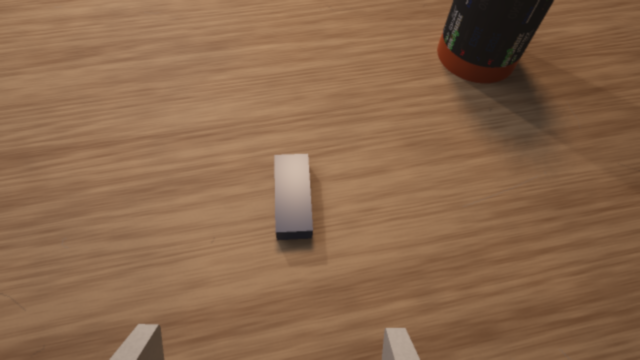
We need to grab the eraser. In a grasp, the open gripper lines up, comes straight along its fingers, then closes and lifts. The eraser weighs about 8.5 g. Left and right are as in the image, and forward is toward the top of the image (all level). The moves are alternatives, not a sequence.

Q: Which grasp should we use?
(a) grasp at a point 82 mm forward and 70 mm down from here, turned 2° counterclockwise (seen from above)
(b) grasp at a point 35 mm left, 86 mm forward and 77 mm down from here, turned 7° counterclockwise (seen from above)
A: (a)

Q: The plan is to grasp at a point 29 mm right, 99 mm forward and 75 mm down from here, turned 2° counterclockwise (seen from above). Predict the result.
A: A finger hits the eraser on the way in.

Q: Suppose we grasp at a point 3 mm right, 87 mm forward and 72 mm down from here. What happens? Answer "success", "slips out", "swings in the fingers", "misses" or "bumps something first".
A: success
